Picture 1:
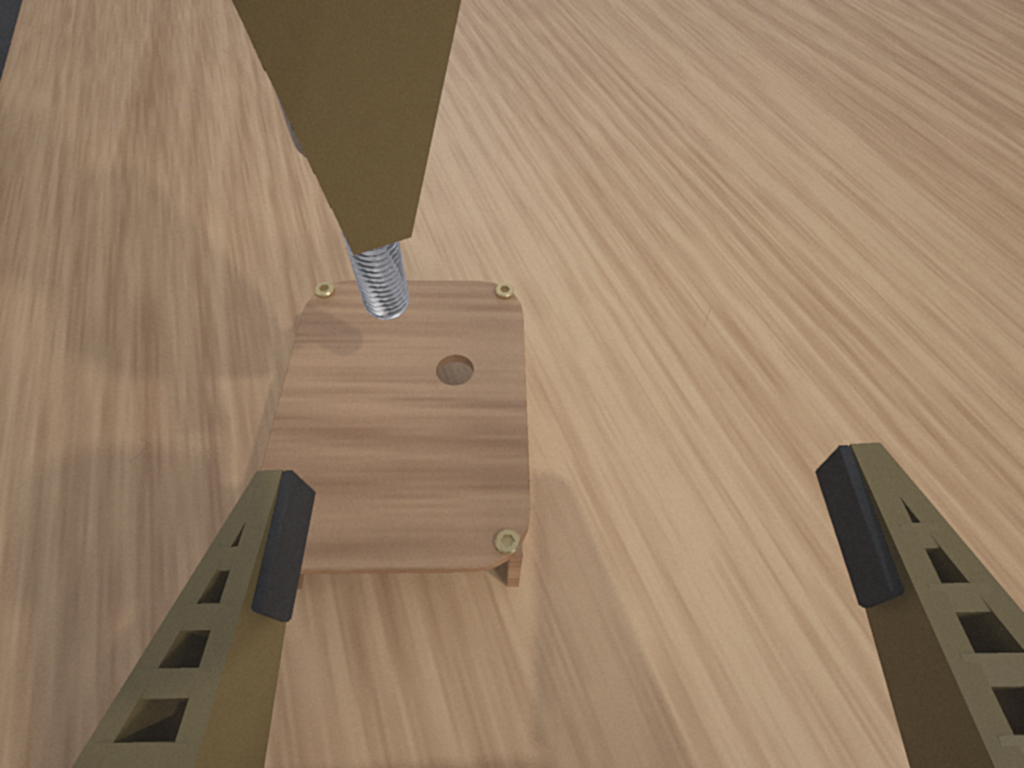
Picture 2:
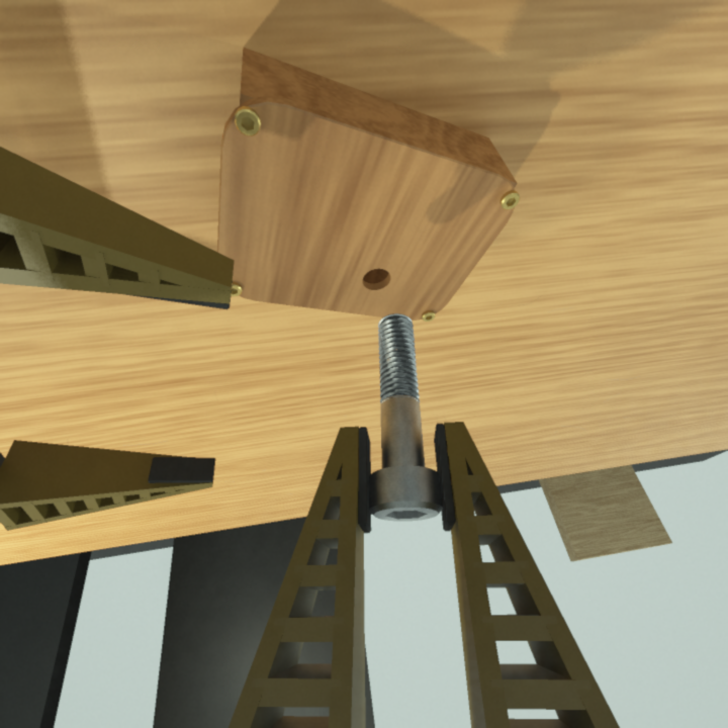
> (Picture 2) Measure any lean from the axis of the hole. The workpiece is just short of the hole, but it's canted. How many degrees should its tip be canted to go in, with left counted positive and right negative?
+8°

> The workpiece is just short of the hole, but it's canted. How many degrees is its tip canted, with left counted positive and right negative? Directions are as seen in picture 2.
-8°

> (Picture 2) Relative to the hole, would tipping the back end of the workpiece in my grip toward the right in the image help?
Yes

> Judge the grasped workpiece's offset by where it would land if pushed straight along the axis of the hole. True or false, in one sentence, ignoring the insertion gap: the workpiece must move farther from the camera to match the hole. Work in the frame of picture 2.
True, it must move farther from the camera.

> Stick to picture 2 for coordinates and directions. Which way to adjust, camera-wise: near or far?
Far.

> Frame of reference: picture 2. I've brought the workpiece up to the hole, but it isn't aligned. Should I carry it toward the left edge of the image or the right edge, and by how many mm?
The left edge, 2.6 mm

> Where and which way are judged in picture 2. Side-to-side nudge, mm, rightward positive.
-2.6 mm

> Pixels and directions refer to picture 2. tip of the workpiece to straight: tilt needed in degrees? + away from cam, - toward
-2°

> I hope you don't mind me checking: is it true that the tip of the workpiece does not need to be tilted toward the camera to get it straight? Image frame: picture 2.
No

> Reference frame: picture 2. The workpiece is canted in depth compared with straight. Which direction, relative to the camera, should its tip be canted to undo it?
Toward the camera
